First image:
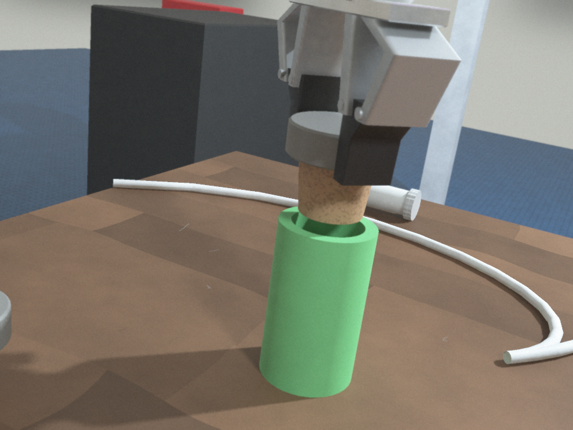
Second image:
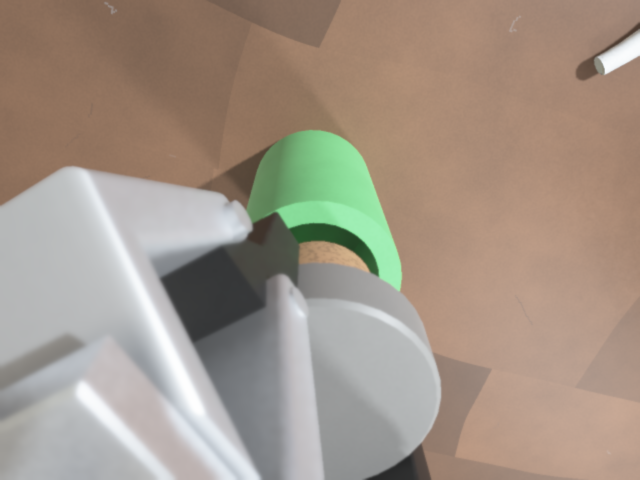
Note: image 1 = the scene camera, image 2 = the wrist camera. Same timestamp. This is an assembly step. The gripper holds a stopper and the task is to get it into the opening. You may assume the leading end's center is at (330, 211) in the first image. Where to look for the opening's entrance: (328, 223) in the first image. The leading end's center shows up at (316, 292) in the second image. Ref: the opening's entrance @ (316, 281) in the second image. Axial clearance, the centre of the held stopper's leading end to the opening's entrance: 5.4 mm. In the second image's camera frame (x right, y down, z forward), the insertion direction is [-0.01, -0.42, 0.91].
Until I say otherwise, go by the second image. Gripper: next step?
It's lined up and straight, so slide it straight in.

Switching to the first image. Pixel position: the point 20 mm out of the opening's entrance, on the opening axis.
(335, 180)

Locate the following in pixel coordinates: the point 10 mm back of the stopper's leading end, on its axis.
(333, 190)

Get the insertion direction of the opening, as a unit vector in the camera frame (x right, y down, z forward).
[-0.13, 0.93, 0.33]

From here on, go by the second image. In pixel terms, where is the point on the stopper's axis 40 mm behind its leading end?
(318, 404)

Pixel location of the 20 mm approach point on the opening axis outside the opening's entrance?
(317, 323)

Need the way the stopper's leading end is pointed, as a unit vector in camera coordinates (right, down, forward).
[0.00, -0.45, 0.89]

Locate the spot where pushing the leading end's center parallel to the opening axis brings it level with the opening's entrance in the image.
(316, 281)

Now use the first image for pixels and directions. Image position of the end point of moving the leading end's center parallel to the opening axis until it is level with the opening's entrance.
(328, 223)
